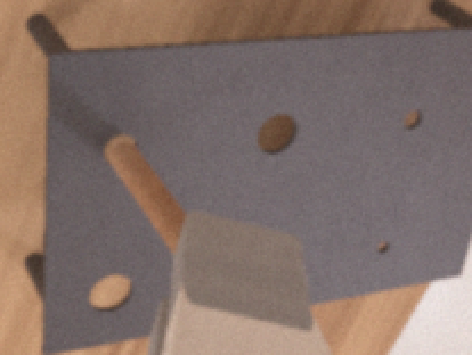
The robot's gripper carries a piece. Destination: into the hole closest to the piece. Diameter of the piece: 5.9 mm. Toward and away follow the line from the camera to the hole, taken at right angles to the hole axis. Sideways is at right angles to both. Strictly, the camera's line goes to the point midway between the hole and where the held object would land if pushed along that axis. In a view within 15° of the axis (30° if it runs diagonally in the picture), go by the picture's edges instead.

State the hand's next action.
It's lined up and straight, so slide it straight in.
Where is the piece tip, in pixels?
(123, 155)
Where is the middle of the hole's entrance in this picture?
(120, 151)
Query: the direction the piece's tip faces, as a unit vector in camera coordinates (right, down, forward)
[-0.43, -0.51, 0.75]
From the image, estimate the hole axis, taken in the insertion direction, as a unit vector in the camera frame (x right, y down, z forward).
[-0.43, -0.51, 0.75]
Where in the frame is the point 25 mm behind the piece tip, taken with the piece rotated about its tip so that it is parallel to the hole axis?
(170, 221)
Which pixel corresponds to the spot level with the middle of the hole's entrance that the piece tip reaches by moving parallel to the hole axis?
(120, 151)
